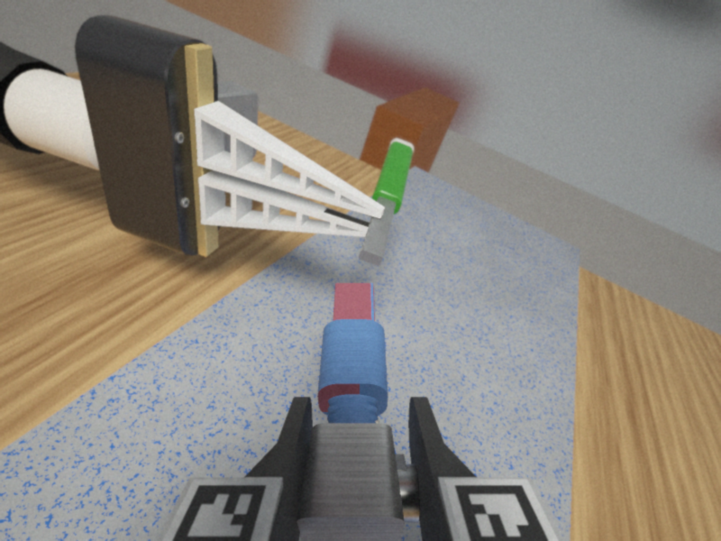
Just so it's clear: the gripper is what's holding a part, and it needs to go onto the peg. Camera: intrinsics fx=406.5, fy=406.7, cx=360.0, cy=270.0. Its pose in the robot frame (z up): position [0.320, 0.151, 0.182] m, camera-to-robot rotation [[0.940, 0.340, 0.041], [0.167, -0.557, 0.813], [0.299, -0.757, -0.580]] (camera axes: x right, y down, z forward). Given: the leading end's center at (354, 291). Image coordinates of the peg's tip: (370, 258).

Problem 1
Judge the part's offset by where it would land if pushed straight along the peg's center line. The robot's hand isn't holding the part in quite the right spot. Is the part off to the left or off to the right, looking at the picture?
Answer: It's off to the left.
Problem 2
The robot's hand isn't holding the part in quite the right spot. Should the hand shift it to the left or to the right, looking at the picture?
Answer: It should shift it to the right.
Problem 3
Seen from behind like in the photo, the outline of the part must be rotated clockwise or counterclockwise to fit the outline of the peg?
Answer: clockwise
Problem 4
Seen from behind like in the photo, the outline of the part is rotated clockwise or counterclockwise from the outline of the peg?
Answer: counterclockwise
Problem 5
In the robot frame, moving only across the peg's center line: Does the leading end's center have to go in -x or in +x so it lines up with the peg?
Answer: +x
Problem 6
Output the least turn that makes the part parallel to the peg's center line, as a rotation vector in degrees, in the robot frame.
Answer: [-2, 0, -11]
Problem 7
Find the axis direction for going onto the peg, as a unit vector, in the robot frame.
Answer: [0.00, 1.00, 0.04]
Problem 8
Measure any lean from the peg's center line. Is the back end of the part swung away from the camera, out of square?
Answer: Yes
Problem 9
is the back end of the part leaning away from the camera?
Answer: yes
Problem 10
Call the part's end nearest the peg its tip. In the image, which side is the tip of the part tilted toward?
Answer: Left
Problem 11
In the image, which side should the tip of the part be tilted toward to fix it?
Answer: Right
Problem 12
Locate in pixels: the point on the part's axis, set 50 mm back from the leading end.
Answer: (352, 415)
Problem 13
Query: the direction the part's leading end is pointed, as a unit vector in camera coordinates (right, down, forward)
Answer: [0.00, -0.67, 0.75]
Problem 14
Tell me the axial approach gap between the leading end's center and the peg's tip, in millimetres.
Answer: 23.1 mm
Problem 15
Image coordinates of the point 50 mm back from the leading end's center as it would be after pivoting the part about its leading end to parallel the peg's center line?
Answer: (320, 403)
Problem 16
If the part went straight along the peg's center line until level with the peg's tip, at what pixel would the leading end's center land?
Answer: (364, 257)
